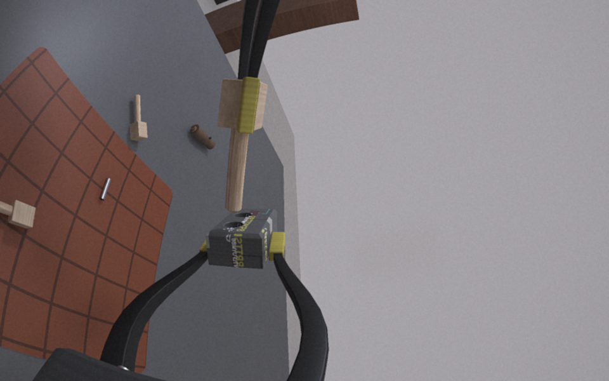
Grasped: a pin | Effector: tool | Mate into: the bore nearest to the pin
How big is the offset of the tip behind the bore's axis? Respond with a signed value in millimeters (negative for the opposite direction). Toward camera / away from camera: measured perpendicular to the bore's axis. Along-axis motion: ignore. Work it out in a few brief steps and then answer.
Tip at (233, 210), bore at (233, 224)
Gap along the axis ≈ 11.0 mm
Pushed straight in, it lands at (234, 228)
Its miss has a component of 3.7 px toward the viewer
Scale that way ≈ 0.5 px/mm
Offset = 3.7 / 0.5 = 7.4 mm
Answer: -7.4
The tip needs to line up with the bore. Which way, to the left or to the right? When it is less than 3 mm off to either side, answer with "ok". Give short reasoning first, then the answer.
Tip at (233, 210), bore at (233, 224)
Gap along the axis ≈ 11.0 mm
Pushed straight in, it lands at (234, 228)
Its miss has a component of 0.2 px to the right
Scale that way ≈ 1.62 px/mm
Offset = 0.2 / 1.62 = 0.1 mm
Answer: ok
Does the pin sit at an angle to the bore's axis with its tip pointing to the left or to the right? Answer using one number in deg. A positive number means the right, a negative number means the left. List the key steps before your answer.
Tip at (233, 210)
30 mm back along its center line: (237, 160)
If it were straight, that would be at (231, 158)
The difference has a component of 5.6 px to the right
At about 1.77 px/mm, that's 5.6 / 1.77 = 3.2 mm
Its tail end leans asin(3.2 / 30) = 6° that way, so its tip points to the left
Answer: -6
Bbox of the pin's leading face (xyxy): [227, 208, 238, 212]
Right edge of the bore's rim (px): (243, 223)
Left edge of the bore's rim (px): (224, 224)
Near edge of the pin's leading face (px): (233, 212)
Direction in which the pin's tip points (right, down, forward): [-0.15, 0.94, 0.30]
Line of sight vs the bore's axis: 73°
